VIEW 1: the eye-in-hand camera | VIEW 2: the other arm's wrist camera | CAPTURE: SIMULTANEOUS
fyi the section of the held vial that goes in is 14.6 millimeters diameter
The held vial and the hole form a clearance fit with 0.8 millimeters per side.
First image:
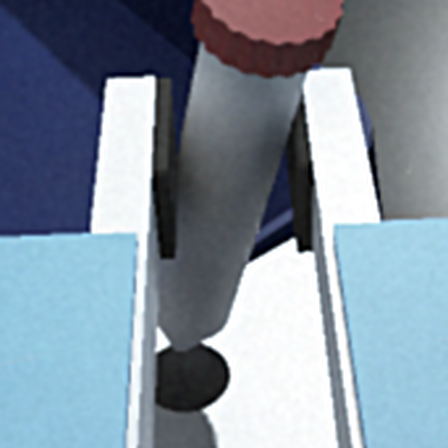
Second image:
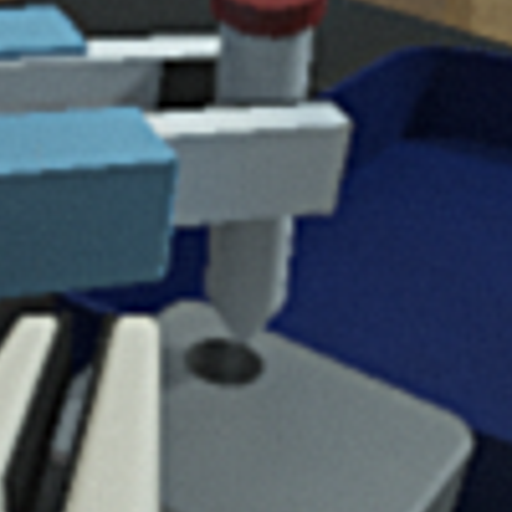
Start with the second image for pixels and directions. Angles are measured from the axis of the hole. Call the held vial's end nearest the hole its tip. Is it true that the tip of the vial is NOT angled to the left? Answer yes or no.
yes

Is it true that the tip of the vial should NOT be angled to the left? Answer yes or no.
no

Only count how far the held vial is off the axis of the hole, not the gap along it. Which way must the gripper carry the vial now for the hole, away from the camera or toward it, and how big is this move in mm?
Toward the camera, 2.6 mm.

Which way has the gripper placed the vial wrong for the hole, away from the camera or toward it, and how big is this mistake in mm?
Away from the camera, 2.6 mm.

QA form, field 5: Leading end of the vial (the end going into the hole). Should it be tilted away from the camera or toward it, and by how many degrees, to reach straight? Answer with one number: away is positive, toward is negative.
-15°
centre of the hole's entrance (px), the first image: (186, 375)
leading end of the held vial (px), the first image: (180, 342)
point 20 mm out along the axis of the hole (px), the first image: (179, 299)
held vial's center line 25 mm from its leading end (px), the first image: (200, 266)
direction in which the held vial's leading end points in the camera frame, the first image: [-0.15, 0.65, 0.74]
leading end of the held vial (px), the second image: (242, 337)
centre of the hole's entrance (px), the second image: (223, 361)
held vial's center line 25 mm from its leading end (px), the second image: (249, 249)
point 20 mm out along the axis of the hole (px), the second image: (238, 277)
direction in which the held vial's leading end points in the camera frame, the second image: [-0.05, 0.68, 0.73]
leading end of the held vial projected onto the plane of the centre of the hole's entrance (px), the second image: (238, 356)
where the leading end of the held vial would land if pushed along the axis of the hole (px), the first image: (181, 360)

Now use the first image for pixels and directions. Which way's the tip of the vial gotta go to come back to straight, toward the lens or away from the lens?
Toward
